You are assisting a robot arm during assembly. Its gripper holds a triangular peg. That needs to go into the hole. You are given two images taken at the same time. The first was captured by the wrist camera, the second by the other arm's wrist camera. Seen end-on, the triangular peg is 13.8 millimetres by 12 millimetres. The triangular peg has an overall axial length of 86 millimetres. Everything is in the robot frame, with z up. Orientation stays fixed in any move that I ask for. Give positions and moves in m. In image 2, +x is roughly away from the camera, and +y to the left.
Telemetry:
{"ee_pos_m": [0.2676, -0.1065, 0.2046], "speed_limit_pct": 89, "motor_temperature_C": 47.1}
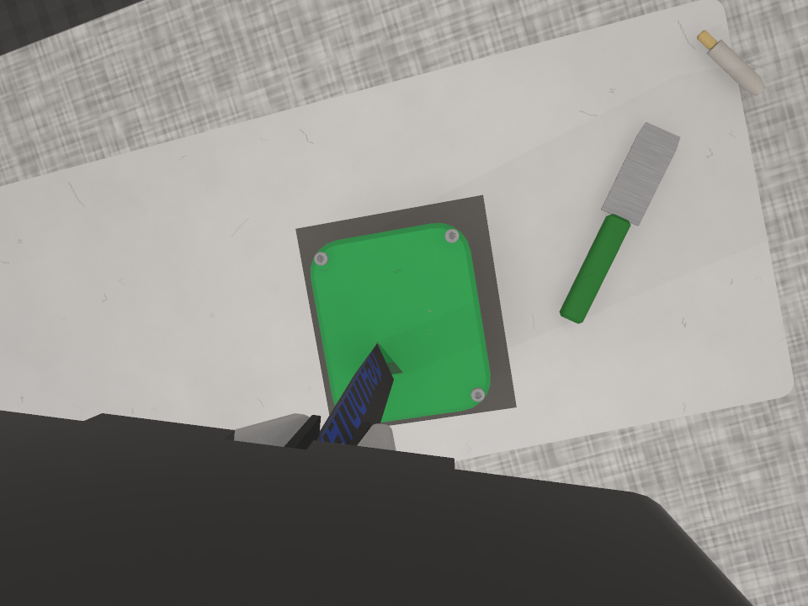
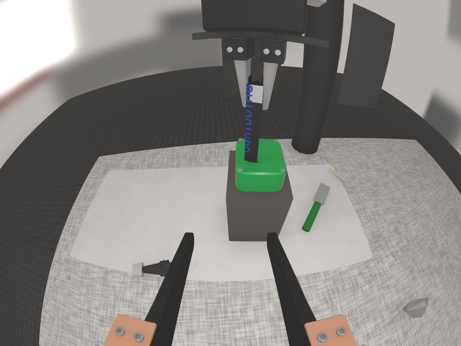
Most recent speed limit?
89%
